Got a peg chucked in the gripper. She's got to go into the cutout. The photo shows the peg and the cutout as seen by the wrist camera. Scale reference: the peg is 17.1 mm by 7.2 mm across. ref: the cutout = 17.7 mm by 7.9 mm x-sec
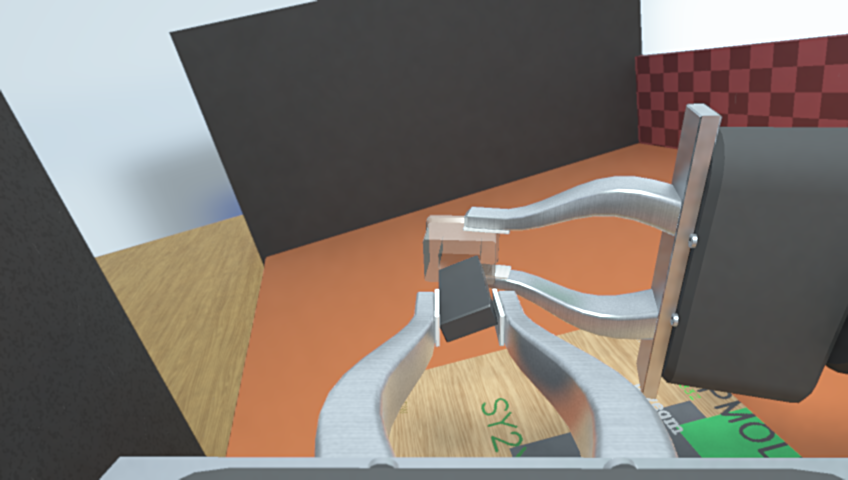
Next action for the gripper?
Tilt the peg's tail end 6° left and 10° to the far side, pivoting on its tip. Twist it 22° clockwise, as seen from its tail end. Move the peg 1.2 mm left and 1.6 mm to the far side. Then push it straight in.
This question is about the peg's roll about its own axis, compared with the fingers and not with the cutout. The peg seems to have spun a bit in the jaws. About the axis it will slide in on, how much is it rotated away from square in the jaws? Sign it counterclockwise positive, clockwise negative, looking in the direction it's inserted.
22°
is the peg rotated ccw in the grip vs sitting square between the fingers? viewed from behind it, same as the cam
yes
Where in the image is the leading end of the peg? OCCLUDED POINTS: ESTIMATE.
(460, 269)
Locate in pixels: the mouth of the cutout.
(459, 262)
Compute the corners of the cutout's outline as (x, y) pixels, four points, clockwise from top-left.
(438, 253), (480, 254), (480, 271), (438, 269)
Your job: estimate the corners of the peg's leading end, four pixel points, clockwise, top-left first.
(439, 270), (476, 255), (482, 269), (445, 283)
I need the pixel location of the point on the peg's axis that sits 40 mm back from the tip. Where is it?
(467, 314)
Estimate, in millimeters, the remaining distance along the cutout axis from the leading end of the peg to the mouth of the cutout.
9.1 mm
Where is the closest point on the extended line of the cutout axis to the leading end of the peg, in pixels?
(457, 272)
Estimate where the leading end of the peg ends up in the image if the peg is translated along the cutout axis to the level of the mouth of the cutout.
(462, 259)
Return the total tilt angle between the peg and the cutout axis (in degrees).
12°
